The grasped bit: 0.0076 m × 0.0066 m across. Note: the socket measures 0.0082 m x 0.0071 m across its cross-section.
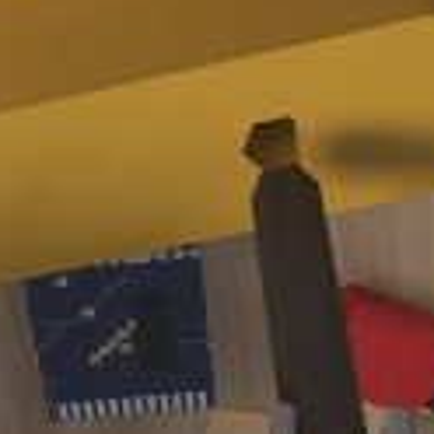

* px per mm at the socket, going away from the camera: 7.2
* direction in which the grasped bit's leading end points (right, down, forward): [-0.03, -0.63, 0.77]
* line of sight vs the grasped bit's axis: 38°
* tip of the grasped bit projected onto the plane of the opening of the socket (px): [277, 145]
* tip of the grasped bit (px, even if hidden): [284, 188]
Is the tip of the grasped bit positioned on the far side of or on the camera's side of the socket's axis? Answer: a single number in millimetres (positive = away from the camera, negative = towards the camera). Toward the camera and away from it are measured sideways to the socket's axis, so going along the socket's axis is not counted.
0.0
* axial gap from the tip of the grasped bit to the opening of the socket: 8.0 mm
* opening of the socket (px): [277, 145]
